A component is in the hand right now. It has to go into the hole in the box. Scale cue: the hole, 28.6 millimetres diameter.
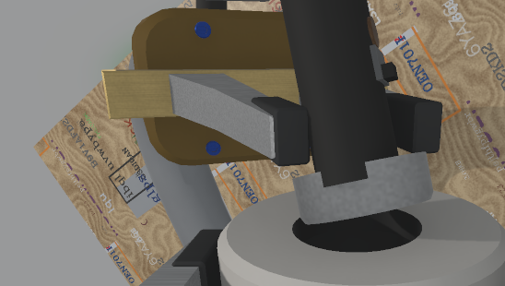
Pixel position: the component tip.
[368, 210]

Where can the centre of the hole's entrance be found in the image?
[357, 225]

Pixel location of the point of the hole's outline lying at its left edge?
[292, 225]

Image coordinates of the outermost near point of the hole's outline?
[356, 252]

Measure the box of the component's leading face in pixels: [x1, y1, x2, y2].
[305, 197, 431, 224]

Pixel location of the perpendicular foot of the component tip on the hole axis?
[357, 205]

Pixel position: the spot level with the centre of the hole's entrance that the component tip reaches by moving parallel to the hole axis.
[368, 231]

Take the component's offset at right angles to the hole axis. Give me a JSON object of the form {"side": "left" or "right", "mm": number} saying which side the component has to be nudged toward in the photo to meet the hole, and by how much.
{"side": "left", "mm": 2.4}

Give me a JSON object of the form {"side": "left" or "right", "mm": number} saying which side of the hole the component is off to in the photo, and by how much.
{"side": "right", "mm": 2.4}

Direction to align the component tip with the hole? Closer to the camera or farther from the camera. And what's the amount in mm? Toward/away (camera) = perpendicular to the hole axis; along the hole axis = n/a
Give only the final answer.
3.4 mm farther

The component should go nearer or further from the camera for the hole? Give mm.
Further, 3.4 mm.

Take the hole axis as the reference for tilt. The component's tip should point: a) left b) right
a

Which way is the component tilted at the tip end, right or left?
Right

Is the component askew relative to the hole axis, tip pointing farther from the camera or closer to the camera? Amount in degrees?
16.2° closer
